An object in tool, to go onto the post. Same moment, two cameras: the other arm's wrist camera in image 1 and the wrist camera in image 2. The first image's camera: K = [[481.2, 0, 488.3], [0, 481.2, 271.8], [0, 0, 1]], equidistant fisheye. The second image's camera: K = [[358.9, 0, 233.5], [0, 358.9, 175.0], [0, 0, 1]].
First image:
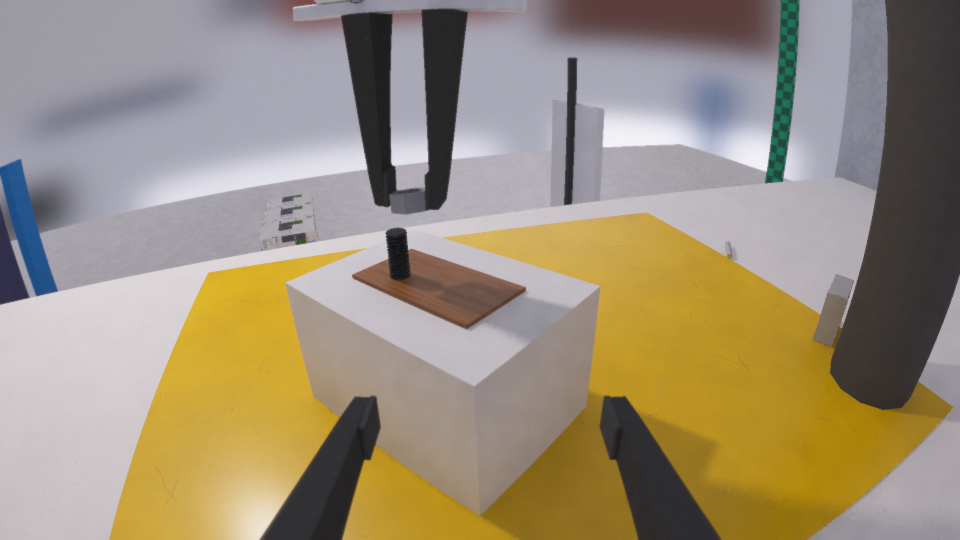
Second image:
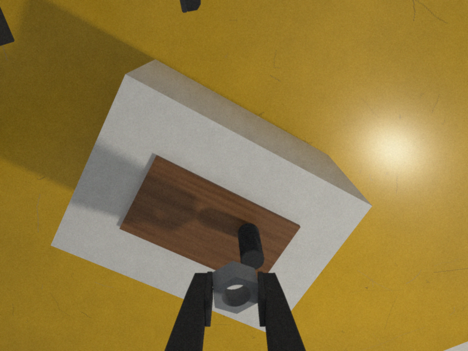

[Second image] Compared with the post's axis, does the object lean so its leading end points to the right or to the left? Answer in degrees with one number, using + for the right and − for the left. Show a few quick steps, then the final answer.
Leading end at x=233, y=279
10 mm back along its center line: x=237, y=299
If it were straight, that would be at x=234, y=297
The difference has a component of 2.2 px to the right
At about 2.81 px/mm, that's 2.2 / 2.81 = 0.8 mm
Its tail end leans asin(0.8 / 10) = 5° that way, so its leading end points to the left
So: -5
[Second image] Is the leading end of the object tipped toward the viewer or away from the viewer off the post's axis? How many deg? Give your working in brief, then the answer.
If it were straight, the object would be seen about 38° from end-on
It's seen about 44° from end-on
Its tail end leans 44 - 38 = 6° away from the viewer, so its leading end points toward the viewer
So: Toward, 6 degrees
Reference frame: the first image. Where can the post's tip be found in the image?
x=395, y=231
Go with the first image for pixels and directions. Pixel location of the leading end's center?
x=412, y=210
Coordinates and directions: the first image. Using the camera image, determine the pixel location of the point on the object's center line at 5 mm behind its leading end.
x=410, y=198
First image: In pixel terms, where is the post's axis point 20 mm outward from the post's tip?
x=392, y=188
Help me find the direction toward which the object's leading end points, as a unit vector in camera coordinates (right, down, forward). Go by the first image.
[0.08, 0.94, 0.33]
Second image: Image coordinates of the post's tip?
x=252, y=260
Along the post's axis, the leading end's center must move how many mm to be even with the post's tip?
9.9 mm
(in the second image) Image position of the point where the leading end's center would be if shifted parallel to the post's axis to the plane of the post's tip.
x=232, y=263
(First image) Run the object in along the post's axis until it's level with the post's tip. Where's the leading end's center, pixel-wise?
x=413, y=231
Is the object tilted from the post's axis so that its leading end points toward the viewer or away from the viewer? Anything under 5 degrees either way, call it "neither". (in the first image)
Toward
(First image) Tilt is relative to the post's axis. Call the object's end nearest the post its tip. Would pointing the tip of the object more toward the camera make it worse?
Yes
